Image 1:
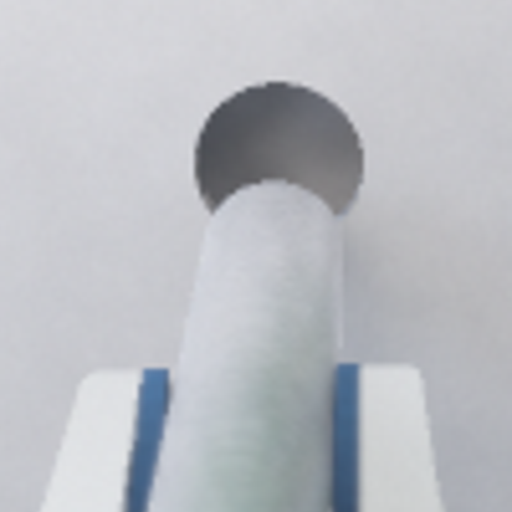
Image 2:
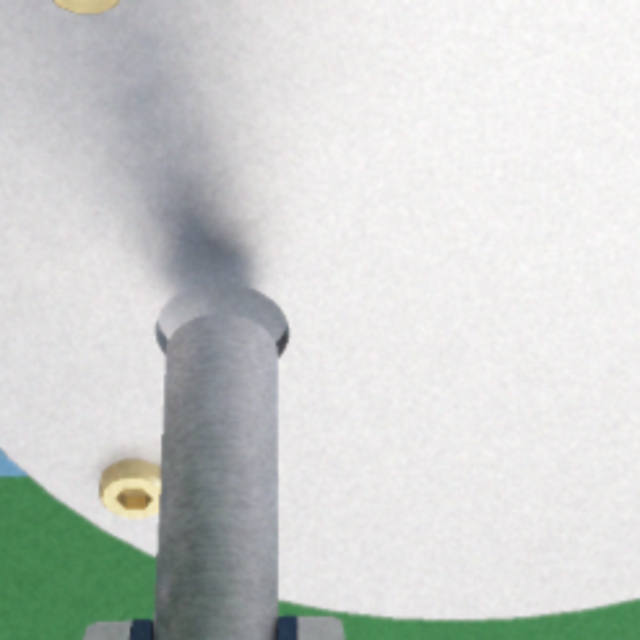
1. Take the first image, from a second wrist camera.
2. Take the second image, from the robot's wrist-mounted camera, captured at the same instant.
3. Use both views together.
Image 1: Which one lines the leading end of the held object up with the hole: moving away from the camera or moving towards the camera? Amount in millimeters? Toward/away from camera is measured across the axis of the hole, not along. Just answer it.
Towards, 4 mm
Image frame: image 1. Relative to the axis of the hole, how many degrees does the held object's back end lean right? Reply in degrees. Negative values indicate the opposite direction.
0
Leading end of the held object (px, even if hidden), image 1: (274, 243)
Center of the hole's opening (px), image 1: (279, 165)
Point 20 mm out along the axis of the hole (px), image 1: (267, 252)
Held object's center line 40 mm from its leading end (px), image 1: (246, 462)
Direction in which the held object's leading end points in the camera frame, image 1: [-0.01, -0.35, 0.94]
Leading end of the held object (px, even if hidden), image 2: (221, 344)
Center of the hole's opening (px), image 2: (222, 332)
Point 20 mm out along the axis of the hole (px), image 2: (219, 502)
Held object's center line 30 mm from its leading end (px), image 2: (216, 621)
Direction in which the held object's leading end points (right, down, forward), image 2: [-0.02, -0.79, 0.61]
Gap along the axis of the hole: 6 mm
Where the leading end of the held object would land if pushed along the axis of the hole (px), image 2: (222, 299)
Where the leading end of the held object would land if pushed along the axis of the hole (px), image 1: (277, 220)
